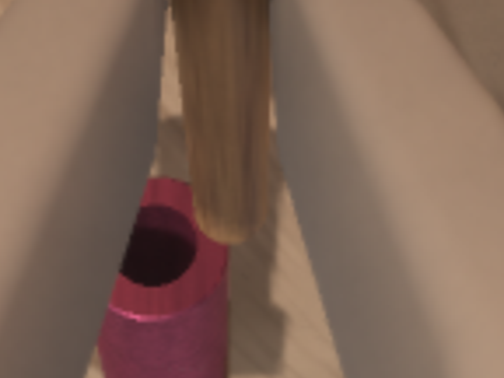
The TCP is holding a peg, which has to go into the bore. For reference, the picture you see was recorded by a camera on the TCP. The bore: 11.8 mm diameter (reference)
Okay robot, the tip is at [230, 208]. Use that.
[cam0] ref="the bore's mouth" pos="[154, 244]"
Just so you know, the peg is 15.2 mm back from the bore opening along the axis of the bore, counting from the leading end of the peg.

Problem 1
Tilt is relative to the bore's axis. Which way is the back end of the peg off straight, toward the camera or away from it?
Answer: Toward the camera, by 3°.

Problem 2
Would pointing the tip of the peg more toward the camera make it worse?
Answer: No

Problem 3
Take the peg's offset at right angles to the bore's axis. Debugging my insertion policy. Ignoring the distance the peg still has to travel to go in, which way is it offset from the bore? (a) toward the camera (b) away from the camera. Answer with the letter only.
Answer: a

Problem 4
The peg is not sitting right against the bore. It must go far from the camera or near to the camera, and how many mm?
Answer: Far from the camera, by 2.2 mm.

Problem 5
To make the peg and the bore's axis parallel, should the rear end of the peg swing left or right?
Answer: Right

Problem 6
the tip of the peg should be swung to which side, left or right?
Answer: left
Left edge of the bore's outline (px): [110, 246]
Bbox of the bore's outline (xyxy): [111, 204, 197, 286]
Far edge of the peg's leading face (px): [228, 173]
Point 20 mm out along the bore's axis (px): [148, 178]
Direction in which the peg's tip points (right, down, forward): [0.00, 0.58, 0.82]
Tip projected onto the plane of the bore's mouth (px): [229, 256]
